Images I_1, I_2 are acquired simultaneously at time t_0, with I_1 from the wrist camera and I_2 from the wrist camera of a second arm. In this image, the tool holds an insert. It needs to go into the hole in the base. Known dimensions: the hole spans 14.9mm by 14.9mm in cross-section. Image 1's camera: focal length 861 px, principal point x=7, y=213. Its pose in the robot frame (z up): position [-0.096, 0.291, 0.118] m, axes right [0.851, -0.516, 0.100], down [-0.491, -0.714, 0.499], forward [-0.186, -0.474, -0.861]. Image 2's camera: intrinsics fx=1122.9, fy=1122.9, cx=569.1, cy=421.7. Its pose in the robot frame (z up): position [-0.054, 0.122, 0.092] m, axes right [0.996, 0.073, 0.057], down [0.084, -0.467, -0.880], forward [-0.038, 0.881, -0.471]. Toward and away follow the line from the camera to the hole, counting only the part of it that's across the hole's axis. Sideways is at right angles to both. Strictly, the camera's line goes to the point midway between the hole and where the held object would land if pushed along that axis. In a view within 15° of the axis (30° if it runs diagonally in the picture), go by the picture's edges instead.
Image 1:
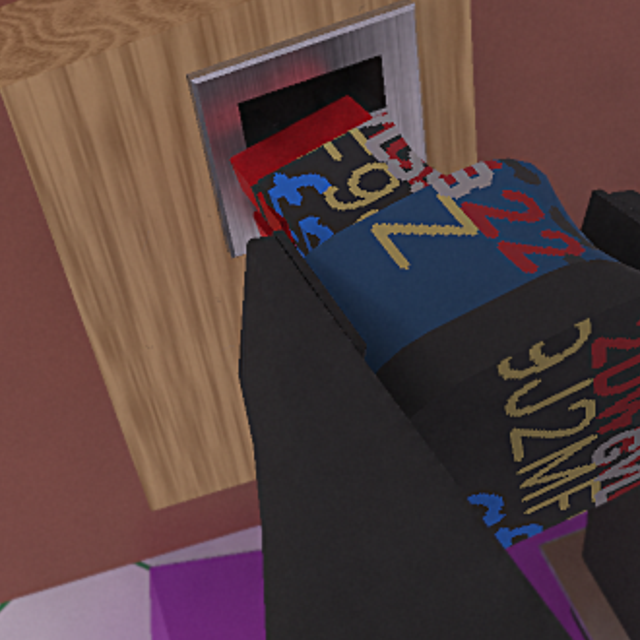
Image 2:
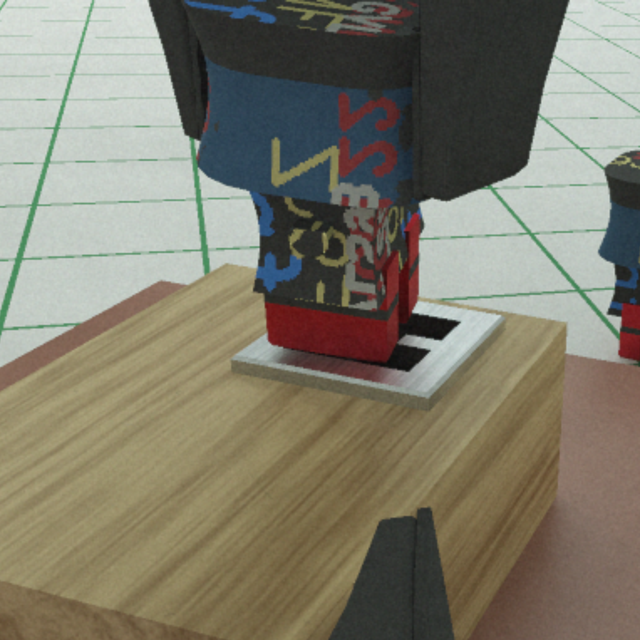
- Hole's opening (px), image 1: x=318, y=141
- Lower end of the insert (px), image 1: x=301, y=170
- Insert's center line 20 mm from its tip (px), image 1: x=413, y=293
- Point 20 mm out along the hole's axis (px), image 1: x=415, y=242
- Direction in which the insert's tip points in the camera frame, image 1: [-0.21, -0.57, 0.79]
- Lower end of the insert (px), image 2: x=346, y=324
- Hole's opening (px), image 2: x=375, y=334
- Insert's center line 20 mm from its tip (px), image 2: x=341, y=155
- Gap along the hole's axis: 1.4 mm
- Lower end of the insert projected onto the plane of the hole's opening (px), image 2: x=346, y=336
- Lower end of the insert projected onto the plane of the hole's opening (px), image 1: x=296, y=164

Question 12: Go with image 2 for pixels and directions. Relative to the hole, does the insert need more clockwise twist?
Yes.

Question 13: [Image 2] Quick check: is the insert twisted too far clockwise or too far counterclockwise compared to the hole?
counterclockwise

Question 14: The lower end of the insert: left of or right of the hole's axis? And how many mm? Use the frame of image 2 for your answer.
3.2 mm left

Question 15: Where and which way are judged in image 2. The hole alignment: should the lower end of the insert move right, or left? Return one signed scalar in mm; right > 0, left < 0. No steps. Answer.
3.2

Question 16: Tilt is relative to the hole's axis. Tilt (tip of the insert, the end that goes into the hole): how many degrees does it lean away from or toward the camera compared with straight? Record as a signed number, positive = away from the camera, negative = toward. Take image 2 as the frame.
9°

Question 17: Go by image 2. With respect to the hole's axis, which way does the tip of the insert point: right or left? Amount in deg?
1° left

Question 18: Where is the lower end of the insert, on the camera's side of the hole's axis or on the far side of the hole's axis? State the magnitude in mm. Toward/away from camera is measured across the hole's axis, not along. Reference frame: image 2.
0.4 mm to the camera's side

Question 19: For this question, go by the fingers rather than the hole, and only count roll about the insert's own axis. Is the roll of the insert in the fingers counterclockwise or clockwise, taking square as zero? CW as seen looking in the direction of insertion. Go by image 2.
Counterclockwise

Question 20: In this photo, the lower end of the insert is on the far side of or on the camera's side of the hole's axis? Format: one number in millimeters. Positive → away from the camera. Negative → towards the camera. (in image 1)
0.4
